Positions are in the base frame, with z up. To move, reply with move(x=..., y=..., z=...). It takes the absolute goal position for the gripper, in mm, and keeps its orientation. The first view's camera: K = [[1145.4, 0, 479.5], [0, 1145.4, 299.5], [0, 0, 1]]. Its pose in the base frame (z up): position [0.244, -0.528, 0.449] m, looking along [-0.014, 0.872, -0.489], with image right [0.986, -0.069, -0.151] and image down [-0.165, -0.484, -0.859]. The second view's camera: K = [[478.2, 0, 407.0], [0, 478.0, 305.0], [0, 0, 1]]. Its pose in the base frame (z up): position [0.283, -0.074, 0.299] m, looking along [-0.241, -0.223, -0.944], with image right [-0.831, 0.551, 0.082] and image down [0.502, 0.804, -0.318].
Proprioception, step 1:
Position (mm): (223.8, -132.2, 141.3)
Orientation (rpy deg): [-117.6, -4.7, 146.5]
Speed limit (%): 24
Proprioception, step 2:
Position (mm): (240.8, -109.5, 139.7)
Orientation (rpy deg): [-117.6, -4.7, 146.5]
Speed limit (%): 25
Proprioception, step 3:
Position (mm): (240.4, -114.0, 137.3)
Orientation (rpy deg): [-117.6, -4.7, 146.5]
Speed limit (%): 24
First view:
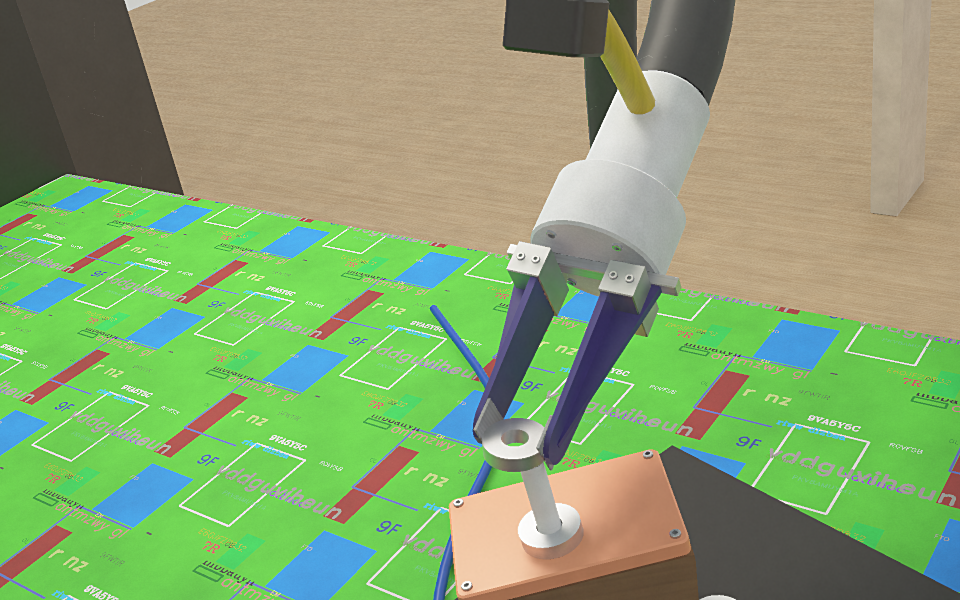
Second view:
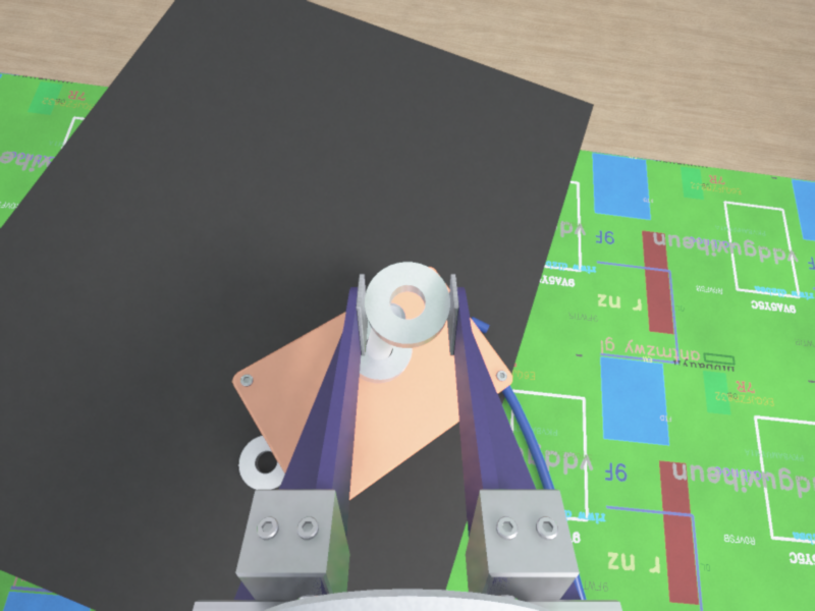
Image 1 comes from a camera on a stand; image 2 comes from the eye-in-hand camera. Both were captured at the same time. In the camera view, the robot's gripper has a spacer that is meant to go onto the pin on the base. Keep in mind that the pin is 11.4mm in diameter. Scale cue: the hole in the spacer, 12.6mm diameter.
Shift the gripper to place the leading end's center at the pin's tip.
move(x=245.9, y=-115.8, z=133.6)
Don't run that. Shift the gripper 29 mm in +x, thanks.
move(x=269.4, y=-114.0, z=137.3)
